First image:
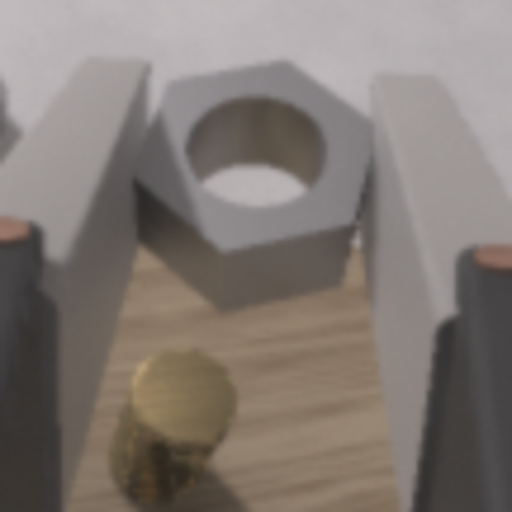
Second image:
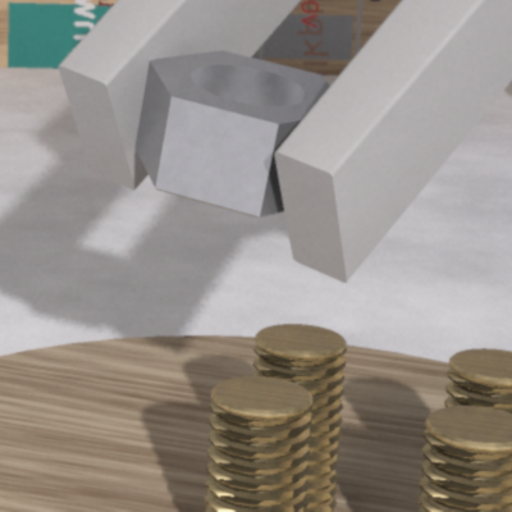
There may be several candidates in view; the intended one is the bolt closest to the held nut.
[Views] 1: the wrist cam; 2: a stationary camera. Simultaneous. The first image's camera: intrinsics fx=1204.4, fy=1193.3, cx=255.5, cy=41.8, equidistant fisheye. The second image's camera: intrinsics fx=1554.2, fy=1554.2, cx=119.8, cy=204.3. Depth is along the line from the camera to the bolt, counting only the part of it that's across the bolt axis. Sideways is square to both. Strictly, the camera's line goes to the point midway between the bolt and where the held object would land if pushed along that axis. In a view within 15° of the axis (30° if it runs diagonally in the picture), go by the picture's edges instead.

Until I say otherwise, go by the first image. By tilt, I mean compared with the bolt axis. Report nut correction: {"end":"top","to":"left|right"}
{"end":"top","to":"right"}
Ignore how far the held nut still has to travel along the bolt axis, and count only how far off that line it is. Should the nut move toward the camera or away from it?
toward
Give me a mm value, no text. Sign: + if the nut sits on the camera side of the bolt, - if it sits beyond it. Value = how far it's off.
-9.6
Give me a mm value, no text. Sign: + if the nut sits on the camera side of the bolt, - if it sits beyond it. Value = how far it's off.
-9.6
